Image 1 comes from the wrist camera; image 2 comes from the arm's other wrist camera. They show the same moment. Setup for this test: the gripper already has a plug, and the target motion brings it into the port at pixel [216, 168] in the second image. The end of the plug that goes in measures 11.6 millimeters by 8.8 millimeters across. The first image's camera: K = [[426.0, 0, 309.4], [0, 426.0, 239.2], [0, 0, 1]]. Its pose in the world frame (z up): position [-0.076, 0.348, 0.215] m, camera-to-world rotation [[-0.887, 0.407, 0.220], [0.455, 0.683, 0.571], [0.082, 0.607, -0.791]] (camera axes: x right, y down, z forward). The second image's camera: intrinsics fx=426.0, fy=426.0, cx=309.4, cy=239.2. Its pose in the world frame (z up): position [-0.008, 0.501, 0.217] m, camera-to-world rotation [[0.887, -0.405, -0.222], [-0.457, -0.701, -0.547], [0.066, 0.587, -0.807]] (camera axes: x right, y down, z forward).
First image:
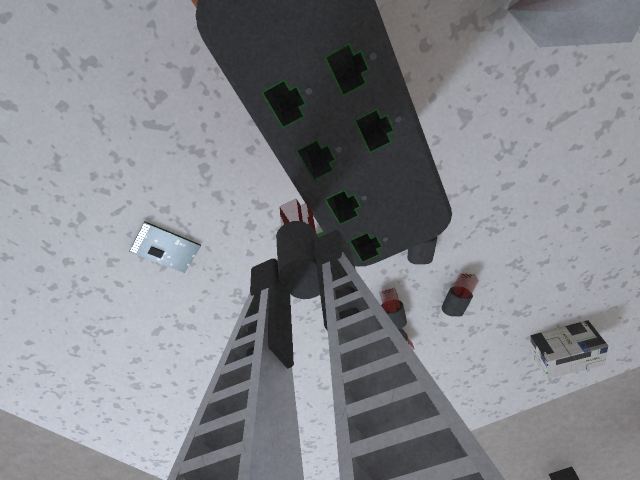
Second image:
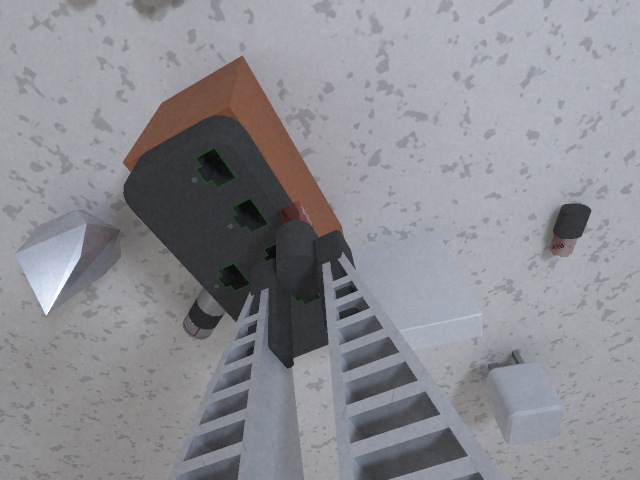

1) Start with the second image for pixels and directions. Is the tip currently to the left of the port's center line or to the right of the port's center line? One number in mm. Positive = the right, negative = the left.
29
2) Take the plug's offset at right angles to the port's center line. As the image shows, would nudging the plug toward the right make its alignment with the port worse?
Yes
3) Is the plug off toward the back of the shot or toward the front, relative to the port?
Toward the back
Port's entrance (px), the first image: [364, 247]
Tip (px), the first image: [295, 213]
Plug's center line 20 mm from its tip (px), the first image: [300, 250]
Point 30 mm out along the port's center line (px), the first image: [381, 303]
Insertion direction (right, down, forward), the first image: [-0.08, -0.61, 0.79]
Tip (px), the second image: [297, 216]
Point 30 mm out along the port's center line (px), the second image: [203, 217]
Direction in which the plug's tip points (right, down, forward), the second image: [-0.05, -0.57, 0.82]
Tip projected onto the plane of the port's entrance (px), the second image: [297, 213]
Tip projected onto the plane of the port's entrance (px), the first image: [295, 210]
